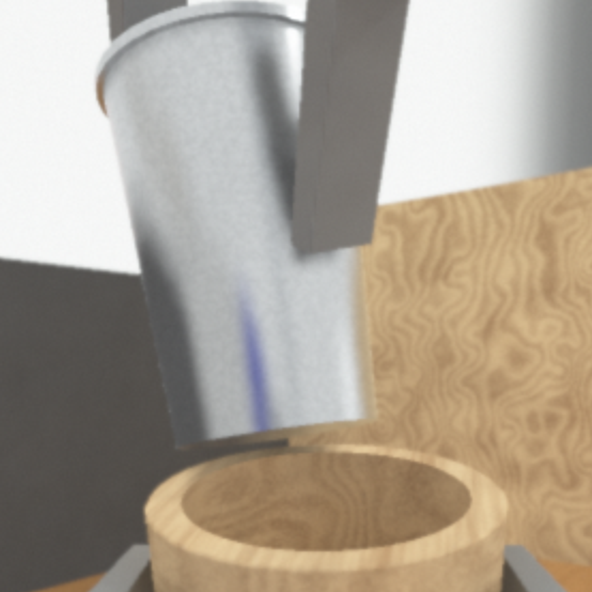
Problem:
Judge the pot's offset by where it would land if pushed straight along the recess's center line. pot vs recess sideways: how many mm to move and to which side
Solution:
9.6 mm, right

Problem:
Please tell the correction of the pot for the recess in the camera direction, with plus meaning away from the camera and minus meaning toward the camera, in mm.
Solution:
-16.2 mm

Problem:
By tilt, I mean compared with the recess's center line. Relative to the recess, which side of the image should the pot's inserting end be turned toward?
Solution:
Left

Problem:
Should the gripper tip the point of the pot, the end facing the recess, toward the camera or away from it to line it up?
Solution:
Away from it
